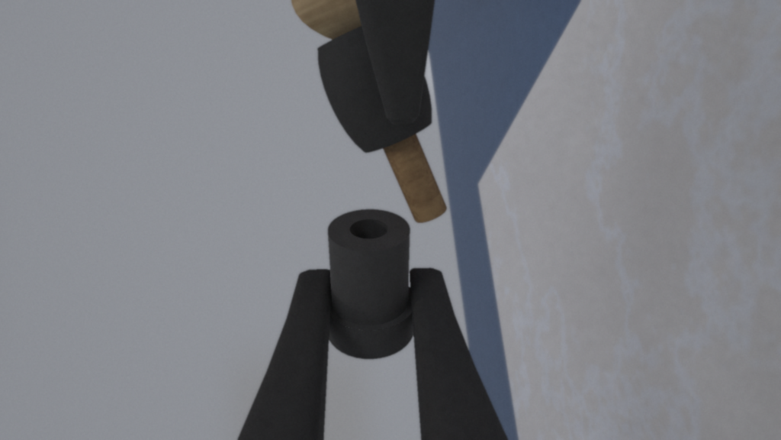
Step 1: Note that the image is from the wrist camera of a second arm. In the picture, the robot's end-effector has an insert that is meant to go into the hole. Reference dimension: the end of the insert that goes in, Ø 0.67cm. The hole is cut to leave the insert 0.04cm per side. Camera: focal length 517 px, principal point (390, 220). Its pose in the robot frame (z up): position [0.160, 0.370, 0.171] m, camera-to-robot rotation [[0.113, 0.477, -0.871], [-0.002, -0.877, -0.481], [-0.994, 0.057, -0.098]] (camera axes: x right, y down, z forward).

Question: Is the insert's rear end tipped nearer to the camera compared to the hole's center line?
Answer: No

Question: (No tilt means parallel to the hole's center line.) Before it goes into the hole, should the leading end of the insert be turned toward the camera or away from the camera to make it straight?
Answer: away

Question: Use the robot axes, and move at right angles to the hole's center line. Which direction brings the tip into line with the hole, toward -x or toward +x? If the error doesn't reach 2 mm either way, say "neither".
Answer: neither

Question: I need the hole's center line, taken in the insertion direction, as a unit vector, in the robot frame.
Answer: [-0.02, -1.00, 0.01]

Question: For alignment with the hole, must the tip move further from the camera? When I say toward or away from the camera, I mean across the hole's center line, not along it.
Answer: No

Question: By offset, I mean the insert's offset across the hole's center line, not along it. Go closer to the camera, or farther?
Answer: Closer.

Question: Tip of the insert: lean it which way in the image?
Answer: Left

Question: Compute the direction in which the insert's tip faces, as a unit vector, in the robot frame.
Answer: [0.21, -0.90, -0.37]

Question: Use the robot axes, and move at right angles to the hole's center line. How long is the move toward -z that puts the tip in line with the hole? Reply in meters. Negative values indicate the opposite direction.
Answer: -0.0119

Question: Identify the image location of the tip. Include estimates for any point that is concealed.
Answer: (431, 215)

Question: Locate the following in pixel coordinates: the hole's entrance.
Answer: (368, 228)

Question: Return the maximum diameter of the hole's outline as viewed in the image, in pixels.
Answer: 38

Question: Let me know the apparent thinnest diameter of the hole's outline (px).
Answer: 20

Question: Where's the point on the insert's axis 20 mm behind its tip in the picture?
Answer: (389, 117)

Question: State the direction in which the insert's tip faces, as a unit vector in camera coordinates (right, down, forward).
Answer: [0.40, 0.87, 0.28]

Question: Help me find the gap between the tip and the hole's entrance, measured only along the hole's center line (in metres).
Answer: 0.0026

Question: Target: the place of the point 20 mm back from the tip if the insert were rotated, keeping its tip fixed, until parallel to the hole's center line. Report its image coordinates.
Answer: (436, 113)

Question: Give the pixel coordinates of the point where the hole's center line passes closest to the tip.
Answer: (368, 216)

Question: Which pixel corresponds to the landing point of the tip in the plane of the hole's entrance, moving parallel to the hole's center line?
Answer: (430, 226)
